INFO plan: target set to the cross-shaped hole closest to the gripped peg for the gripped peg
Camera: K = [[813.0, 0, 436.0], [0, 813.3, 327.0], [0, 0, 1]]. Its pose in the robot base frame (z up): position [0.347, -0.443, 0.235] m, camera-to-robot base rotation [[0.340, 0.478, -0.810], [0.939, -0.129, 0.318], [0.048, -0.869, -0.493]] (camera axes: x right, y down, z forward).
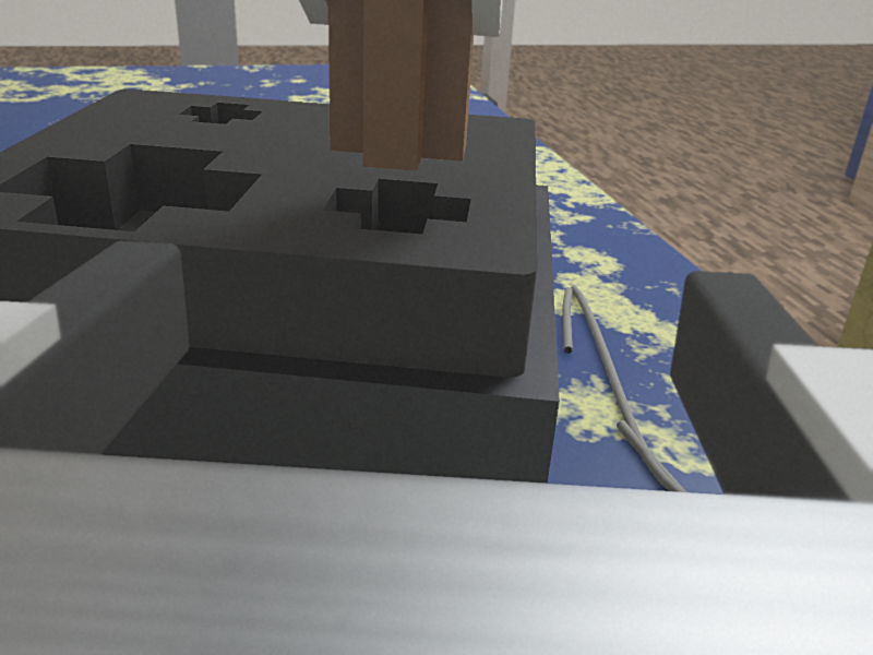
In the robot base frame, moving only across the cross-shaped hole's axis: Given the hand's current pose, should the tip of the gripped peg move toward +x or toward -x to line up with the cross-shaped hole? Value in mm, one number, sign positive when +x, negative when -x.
-1.6
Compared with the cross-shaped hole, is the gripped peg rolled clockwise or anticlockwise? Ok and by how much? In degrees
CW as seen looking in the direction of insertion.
0 deg
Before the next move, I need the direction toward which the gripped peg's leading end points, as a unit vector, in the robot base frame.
[0.00, 0.00, -1.00]
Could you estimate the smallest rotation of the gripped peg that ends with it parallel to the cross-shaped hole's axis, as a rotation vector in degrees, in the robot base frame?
[0, 0, 0]
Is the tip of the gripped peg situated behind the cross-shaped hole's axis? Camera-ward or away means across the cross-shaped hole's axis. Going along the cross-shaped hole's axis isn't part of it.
No
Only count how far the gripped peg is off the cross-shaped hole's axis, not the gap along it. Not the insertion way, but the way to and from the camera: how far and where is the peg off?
1.8 mm too close to the camera
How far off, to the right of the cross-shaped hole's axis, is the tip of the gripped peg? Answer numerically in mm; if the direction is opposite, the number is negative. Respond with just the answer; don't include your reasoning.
-0.2
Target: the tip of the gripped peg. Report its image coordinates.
[399, 148]
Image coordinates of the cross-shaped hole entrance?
[398, 204]
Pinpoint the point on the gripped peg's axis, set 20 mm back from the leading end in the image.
[401, 78]
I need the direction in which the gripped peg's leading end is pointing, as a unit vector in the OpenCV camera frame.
[-0.05, 0.87, 0.49]
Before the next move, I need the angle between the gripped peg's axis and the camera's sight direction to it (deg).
73
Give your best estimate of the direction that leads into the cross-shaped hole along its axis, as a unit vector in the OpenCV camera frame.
[-0.05, 0.87, 0.49]
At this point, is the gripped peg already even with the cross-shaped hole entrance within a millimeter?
No
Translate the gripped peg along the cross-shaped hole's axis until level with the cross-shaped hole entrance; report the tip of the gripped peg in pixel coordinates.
[398, 206]
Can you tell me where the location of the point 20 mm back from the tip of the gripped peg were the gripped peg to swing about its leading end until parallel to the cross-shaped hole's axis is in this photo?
[401, 78]
